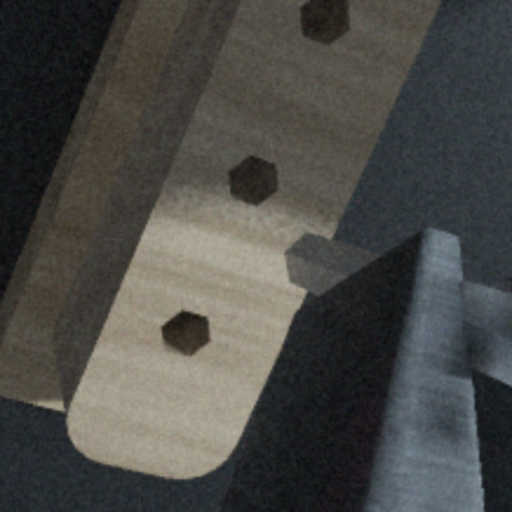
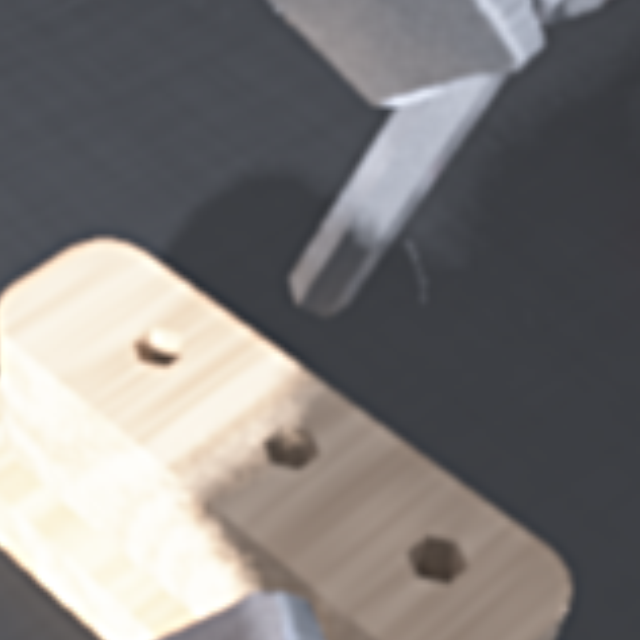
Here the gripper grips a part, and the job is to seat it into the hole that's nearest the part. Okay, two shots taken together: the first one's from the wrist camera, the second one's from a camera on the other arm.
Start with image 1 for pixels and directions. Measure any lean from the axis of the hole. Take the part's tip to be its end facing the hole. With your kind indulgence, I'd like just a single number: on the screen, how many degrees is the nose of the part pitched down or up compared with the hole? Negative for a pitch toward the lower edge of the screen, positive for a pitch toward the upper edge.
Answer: -17°
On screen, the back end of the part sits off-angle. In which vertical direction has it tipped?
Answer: Up
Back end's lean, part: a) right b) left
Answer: a
